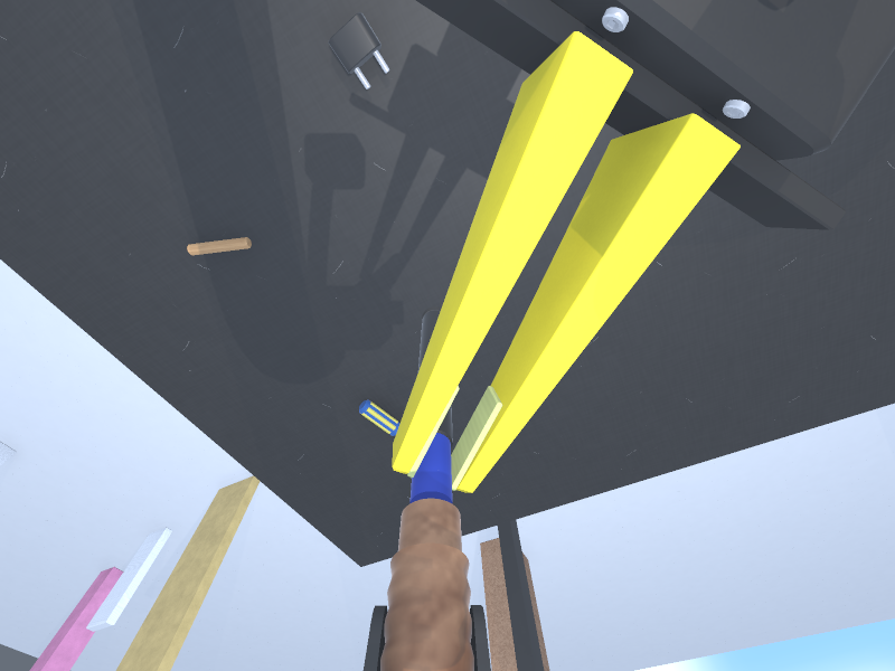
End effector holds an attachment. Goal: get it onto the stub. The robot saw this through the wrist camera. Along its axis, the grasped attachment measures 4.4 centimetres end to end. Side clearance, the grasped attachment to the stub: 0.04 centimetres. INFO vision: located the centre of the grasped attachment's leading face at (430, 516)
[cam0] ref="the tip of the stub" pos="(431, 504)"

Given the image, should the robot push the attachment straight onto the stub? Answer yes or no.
Yes. It's lined up and straight, so push it straight on.
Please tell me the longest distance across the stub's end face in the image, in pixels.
43 px
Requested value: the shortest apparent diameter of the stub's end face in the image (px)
26 px
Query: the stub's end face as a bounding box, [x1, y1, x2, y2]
[409, 491, 452, 517]
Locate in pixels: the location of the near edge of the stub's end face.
(431, 491)
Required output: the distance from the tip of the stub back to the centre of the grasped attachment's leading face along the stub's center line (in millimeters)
3.6 mm
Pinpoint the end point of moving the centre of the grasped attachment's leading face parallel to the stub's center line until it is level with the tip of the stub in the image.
(431, 504)
